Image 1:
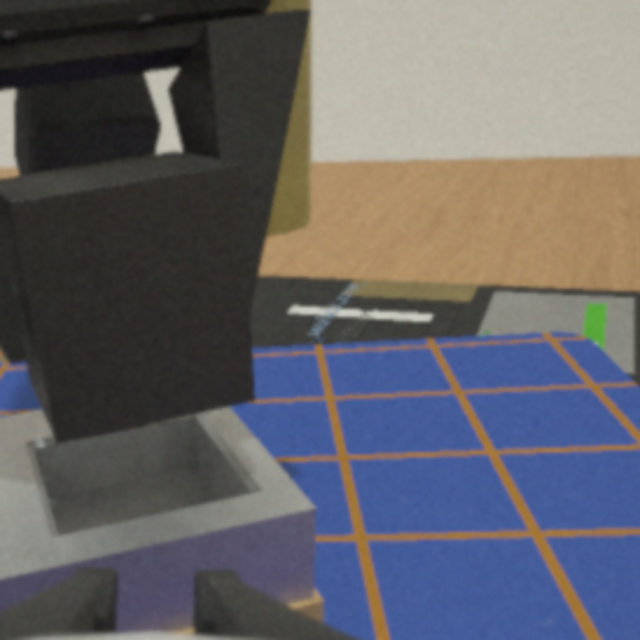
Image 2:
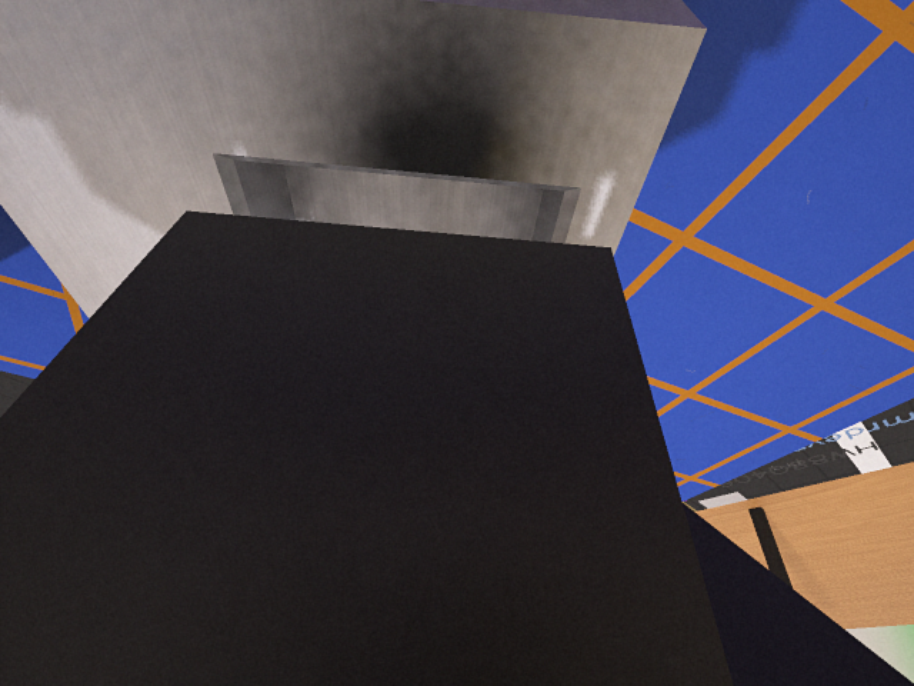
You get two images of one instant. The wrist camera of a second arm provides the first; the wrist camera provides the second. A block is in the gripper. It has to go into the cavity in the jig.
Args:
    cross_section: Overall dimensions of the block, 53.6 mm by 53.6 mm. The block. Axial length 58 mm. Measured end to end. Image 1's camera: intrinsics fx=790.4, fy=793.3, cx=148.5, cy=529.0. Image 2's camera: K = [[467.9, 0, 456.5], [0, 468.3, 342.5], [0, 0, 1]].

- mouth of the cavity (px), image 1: (134, 464)
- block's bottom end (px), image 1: (133, 390)
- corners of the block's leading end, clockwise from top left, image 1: (29, 380), (193, 347), (255, 401), (56, 444)
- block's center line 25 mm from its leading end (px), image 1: (121, 302)
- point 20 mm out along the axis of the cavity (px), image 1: (127, 402)
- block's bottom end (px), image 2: (403, 367)
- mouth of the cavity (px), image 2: (401, 302)
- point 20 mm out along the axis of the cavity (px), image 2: (386, 381)
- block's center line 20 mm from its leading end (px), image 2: (382, 477)
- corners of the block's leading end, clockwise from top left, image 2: (186, 210), (610, 246), (535, 463), (279, 440)
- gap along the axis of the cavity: 2.07 cm
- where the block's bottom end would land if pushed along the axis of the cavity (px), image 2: (417, 283)
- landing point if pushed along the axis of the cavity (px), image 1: (140, 454)

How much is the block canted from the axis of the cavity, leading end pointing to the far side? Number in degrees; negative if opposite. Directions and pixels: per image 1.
-3

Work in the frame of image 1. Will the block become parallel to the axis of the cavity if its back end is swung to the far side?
no

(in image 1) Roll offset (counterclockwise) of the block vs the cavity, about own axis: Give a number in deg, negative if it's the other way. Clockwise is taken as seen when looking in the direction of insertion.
1

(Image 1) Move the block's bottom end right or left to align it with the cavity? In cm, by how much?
0.22 cm left

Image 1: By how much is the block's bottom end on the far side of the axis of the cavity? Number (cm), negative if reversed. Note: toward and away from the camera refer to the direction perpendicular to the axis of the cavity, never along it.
0.60

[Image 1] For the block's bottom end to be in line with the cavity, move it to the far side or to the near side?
near side

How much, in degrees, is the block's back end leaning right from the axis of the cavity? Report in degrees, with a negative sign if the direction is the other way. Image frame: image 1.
-1

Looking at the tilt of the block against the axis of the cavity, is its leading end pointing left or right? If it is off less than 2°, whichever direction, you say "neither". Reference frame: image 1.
neither

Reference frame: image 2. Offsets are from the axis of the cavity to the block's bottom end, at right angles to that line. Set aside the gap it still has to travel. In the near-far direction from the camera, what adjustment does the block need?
Move it farther from the camera.

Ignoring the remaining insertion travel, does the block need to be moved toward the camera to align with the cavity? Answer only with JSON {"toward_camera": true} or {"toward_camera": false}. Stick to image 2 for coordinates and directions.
{"toward_camera": false}

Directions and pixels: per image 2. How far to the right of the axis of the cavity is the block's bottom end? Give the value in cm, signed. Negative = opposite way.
0.25

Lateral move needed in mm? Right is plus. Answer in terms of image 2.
-2.5 mm

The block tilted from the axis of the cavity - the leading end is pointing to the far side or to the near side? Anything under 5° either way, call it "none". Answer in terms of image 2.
none

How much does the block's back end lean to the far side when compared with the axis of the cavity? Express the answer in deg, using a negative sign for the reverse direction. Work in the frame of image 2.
-3
